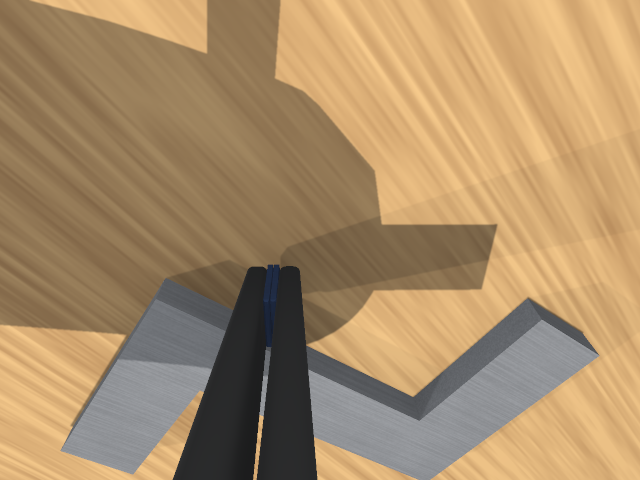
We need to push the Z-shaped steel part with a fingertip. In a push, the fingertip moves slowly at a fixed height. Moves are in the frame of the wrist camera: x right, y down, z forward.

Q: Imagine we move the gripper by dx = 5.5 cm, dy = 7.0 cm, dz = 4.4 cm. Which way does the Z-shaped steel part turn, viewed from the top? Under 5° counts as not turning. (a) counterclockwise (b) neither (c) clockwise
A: c

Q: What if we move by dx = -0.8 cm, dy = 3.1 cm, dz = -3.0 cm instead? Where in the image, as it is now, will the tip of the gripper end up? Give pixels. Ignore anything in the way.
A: (225, 438)

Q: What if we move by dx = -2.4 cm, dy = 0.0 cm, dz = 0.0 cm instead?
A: (193, 286)
